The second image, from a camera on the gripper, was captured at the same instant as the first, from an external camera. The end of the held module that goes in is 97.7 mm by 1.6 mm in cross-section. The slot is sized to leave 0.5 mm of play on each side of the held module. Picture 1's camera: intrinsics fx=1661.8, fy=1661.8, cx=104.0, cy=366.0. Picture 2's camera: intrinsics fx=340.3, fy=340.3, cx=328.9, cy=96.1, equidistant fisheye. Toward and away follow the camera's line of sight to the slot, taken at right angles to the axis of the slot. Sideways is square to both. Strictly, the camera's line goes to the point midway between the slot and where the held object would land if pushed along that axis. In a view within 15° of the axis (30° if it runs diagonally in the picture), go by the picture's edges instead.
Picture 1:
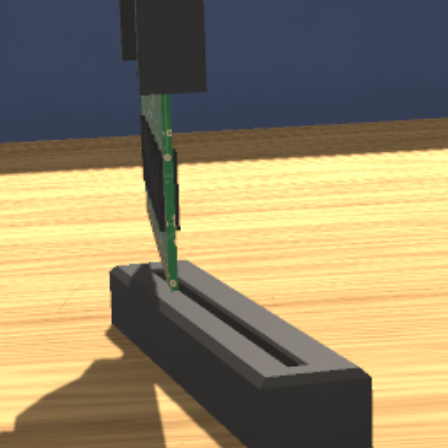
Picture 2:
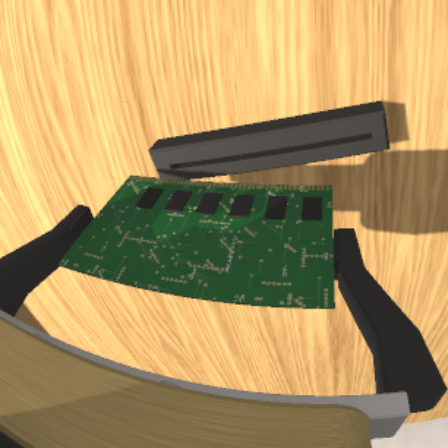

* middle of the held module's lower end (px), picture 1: (160, 245)
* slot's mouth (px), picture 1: (217, 310)
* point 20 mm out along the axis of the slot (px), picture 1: (213, 209)
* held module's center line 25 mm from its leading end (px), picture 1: (154, 123)
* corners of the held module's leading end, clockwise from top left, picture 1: (147, 213), (153, 212), (177, 288), (168, 288)
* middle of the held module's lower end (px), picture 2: (222, 183)
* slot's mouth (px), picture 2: (264, 154)
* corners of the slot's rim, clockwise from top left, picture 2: (172, 165), (368, 134), (369, 139), (174, 169)
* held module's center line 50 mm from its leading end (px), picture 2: (186, 264)
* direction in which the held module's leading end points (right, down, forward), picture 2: [-0.01, -0.33, 0.94]
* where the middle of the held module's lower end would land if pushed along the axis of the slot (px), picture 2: (228, 171)
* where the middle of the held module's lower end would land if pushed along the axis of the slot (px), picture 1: (162, 295)
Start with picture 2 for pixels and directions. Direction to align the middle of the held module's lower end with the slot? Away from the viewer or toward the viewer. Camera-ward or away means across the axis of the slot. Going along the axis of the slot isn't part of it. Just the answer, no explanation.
toward
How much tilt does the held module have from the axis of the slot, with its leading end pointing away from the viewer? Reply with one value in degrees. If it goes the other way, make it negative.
0
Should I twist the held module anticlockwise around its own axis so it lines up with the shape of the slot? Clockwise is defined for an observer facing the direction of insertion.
yes
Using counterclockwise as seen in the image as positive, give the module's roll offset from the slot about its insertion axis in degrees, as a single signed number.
-11
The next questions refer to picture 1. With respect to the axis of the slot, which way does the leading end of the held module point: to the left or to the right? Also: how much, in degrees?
0°
